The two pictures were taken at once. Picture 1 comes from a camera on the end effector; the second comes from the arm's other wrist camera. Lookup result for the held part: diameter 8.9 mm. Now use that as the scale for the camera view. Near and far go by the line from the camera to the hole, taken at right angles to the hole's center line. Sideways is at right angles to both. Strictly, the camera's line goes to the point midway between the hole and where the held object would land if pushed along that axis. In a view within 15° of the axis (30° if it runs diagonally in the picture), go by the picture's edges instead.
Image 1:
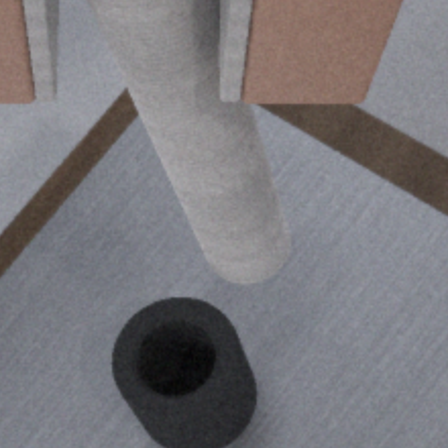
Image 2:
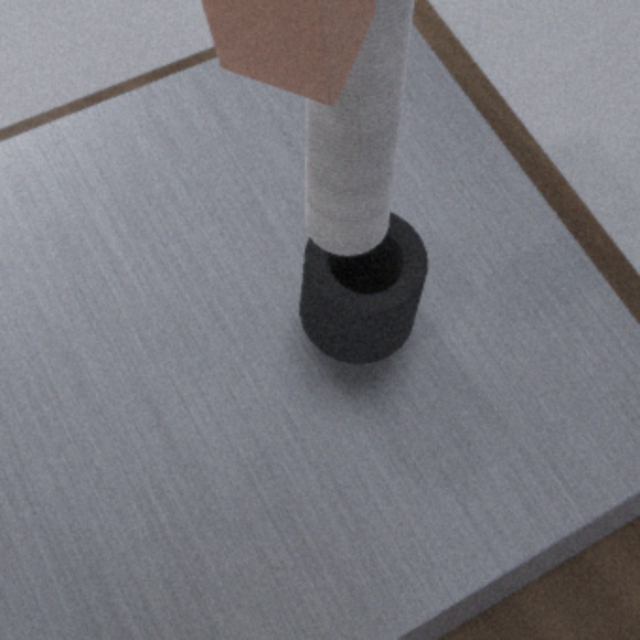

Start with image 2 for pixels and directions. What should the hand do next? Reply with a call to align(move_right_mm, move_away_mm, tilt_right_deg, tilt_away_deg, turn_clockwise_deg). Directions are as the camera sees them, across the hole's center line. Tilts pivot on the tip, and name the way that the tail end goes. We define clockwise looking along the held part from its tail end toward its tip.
align(3.0, 12.9, 3, -1, 0)
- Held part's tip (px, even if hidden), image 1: (248, 244)
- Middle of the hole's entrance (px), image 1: (175, 356)
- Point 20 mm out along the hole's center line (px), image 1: (141, 292)
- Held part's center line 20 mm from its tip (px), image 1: (215, 158)
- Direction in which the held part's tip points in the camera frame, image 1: [0.22, 0.36, 0.91]
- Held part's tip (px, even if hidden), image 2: (346, 221)
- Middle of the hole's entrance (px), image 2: (366, 258)
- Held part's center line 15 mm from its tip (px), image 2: (351, 138)
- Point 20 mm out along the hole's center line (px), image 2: (381, 175)
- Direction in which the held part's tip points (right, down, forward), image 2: [-0.04, 0.59, 0.81]
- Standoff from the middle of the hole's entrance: 30.0 mm
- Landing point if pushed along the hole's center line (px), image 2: (328, 343)
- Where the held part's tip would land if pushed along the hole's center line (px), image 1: (282, 349)

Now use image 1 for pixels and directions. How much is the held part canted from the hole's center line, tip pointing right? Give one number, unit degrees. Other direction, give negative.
1
